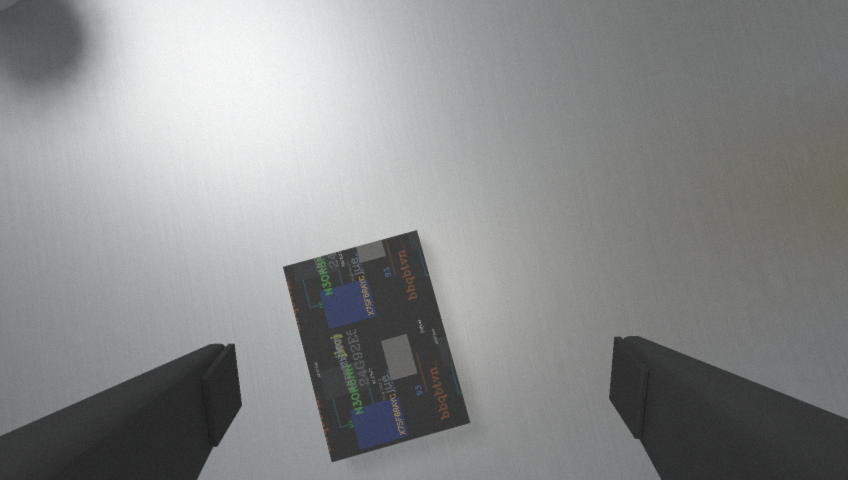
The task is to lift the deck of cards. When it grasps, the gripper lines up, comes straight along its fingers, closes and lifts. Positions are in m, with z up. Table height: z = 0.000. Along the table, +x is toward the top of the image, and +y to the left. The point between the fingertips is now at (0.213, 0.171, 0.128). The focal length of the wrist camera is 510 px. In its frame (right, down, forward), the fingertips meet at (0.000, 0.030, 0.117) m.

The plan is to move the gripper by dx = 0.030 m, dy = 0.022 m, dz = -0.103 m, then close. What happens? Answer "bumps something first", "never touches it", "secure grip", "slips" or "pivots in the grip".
never touches it

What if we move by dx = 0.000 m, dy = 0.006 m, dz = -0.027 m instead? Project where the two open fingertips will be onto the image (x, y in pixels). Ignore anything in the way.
(252, 358) and (554, 352)

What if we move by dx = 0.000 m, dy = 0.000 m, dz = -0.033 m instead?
(279, 355) and (569, 350)

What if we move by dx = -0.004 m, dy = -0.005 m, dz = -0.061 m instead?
(317, 357) and (562, 353)

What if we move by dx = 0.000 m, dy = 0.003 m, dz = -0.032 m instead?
(270, 356) and (561, 350)

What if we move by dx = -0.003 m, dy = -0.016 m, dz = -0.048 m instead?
(343, 359) and (607, 354)

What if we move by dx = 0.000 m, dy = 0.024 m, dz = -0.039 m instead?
(207, 353) and (486, 347)
